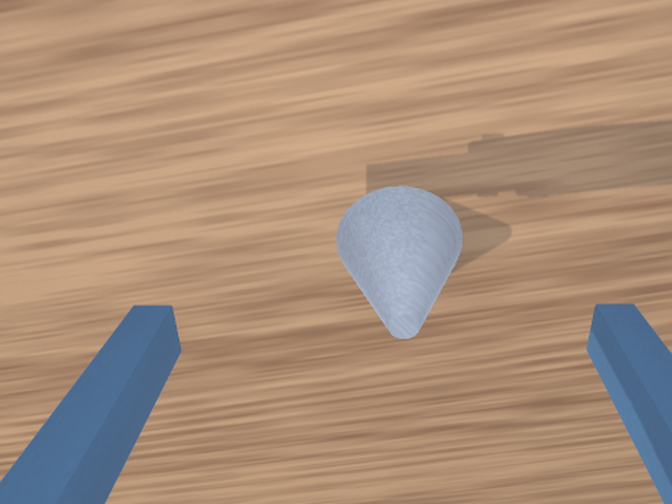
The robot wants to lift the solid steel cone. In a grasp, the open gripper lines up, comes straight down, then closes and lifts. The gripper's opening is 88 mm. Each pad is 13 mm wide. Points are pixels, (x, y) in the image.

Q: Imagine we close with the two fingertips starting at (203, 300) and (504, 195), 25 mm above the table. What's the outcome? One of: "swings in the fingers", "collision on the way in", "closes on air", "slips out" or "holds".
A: closes on air
